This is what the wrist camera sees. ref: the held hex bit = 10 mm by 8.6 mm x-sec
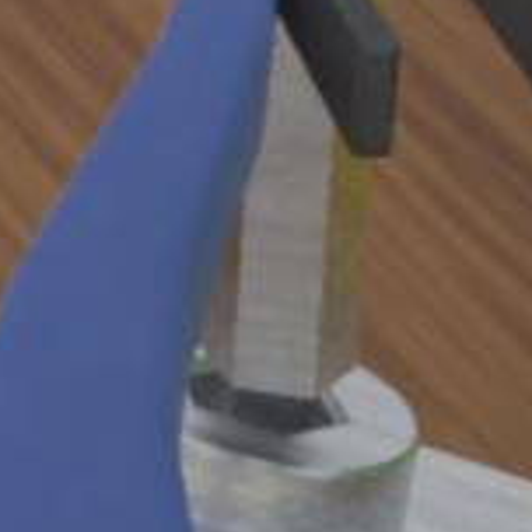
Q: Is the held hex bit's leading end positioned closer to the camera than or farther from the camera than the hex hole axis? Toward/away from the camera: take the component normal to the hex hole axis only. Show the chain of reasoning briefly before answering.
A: Tip at (276, 365), hex hole at (261, 392)
Gap along the axis ≈ 2.7 mm
Pushed straight in, it lands at (269, 404)
Its miss has a component of 10.1 px closer to the camera
Scale that way ≈ 6.45 px/mm
Offset = 10.1 / 6.45 = 1.6 mm
Answer: closer
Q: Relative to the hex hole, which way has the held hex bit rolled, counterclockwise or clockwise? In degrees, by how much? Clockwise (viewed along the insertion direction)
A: counterclockwise, 13°
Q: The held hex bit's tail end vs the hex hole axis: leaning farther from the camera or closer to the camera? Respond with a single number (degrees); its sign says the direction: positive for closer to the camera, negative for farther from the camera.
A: +8
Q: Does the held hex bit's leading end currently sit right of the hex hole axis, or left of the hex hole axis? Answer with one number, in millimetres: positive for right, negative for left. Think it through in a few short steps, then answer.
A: Tip at (276, 365), hex hole at (261, 392)
Gap along the axis ≈ 2.7 mm
Pushed straight in, it lands at (269, 404)
Its miss has a component of 10.0 px right
Scale that way ≈ 15.96 px/mm
Offset = 10.0 / 15.96 = 0.6 mm
Answer: +0.6
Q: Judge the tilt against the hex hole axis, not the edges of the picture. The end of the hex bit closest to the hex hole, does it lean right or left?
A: It leans right.
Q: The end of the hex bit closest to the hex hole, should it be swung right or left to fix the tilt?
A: It should be swung left.
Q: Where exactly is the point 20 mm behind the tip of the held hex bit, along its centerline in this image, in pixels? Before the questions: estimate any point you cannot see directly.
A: (295, 81)
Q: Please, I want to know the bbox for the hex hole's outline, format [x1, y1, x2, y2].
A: [186, 357, 337, 429]
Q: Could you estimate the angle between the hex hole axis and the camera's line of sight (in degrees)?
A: 66°
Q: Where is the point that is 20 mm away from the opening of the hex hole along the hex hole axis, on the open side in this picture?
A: (312, 102)
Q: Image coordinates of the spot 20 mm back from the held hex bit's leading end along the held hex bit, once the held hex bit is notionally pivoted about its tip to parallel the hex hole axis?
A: (328, 71)
